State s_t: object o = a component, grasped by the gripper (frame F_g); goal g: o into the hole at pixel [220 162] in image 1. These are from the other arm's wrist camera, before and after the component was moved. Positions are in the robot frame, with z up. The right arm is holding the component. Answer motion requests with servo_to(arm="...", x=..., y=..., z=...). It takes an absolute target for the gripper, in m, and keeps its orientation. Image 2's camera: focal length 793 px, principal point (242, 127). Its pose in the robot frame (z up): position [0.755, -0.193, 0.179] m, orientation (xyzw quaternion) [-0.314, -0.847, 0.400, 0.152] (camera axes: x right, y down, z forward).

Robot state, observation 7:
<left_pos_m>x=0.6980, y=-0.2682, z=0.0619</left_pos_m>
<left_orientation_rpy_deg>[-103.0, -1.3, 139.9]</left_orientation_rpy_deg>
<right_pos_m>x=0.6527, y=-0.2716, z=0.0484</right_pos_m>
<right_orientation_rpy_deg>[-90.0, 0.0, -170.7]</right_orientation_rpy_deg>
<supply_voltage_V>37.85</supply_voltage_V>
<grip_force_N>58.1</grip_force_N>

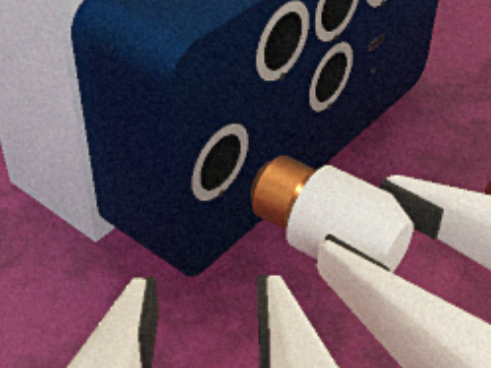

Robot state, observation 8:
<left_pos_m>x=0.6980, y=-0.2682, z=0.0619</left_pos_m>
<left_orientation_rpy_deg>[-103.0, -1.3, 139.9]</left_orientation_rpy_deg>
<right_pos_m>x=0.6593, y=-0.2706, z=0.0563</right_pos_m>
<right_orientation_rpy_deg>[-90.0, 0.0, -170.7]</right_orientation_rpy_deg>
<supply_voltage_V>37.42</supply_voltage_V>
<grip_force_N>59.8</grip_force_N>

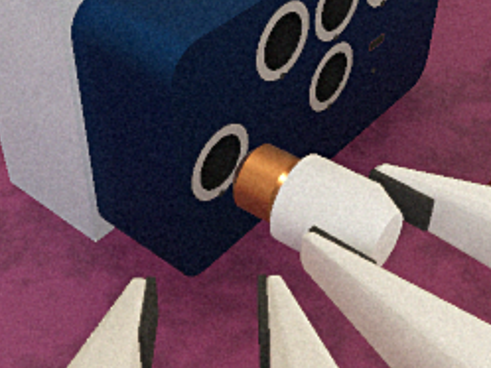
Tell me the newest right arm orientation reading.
[-90.0, 0.0, -170.7]
